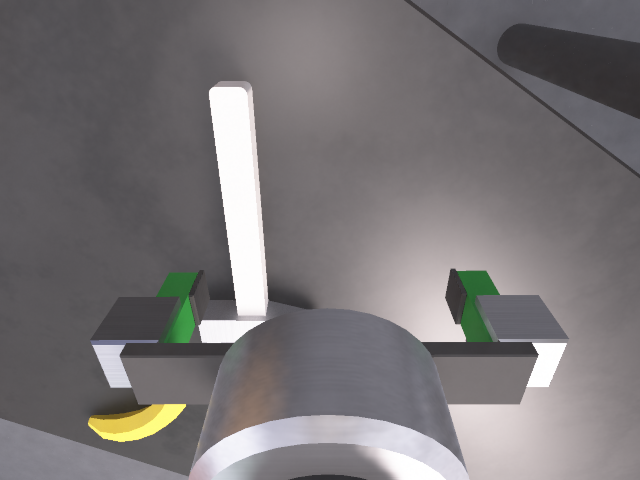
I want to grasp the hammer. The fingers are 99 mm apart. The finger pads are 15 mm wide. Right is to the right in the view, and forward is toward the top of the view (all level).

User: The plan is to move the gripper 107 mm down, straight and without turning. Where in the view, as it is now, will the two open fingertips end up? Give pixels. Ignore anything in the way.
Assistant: (248, 181) and (404, 179)

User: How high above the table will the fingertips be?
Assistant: 11 mm

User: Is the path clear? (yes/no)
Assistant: no

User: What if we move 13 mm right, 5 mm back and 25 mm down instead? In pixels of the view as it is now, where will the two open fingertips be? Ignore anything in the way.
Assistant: (249, 261) and (459, 259)

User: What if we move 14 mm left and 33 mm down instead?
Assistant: (195, 242) and (400, 240)

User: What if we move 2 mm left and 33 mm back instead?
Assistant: (213, 341) and (431, 341)

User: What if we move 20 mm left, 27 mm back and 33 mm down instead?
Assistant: (192, 285) and (384, 284)

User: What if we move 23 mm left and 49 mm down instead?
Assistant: (186, 225) and (378, 224)

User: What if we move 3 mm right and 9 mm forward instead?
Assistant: (211, 265) and (459, 264)

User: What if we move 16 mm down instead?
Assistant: (216, 262) and (438, 260)

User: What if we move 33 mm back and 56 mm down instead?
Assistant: (239, 269) and (412, 268)
